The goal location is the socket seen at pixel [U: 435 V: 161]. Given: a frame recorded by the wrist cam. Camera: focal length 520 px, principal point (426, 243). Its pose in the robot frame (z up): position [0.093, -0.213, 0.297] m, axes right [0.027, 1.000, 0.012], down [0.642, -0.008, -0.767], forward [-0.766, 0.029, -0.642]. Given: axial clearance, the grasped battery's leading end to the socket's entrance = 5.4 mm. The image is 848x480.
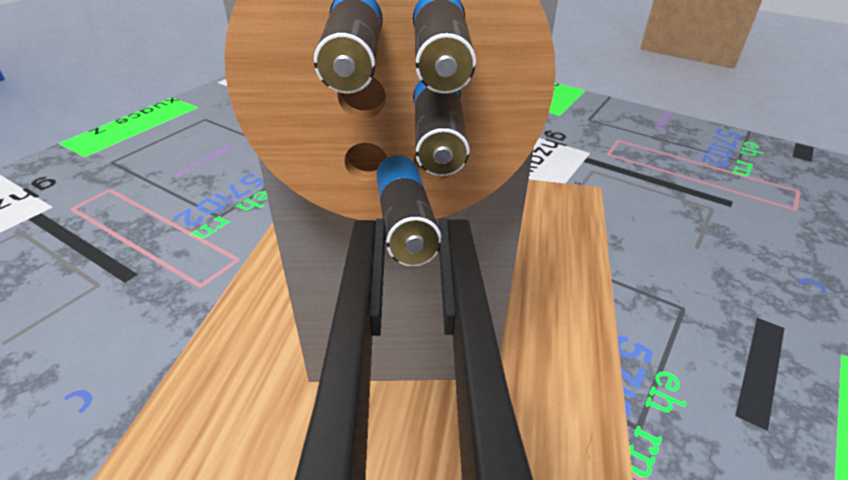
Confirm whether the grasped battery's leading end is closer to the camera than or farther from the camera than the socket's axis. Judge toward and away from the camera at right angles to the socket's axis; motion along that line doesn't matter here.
Farther
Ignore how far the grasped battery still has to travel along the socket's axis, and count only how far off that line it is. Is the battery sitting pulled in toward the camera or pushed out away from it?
Pushed out away from the camera, 1.6 mm.
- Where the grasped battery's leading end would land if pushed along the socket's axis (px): (397, 166)
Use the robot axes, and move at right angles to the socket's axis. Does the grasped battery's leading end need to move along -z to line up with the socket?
No
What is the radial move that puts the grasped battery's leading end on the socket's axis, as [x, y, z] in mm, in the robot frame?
[0.0, 13.1, 1.8]
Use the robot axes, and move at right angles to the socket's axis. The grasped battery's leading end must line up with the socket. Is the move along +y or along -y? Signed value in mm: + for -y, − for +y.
-13.1
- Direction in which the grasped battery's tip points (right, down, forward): [-0.14, -0.46, 0.87]
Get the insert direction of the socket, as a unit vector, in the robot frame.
[-1.00, 0.00, 0.00]
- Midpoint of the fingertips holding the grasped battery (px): (411, 228)
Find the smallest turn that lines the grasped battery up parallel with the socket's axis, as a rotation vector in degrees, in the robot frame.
[0, 12, -6]
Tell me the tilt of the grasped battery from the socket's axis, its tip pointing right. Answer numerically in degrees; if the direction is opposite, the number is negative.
-6
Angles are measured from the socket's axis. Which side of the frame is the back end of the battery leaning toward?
Right
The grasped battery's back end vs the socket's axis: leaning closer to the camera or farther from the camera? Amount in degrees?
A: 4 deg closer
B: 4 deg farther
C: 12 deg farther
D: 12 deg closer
D
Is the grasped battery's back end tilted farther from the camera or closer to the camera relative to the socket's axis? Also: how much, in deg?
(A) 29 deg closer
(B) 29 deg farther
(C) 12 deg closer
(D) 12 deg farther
C
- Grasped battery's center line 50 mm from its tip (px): (414, 243)
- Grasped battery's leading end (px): (397, 175)
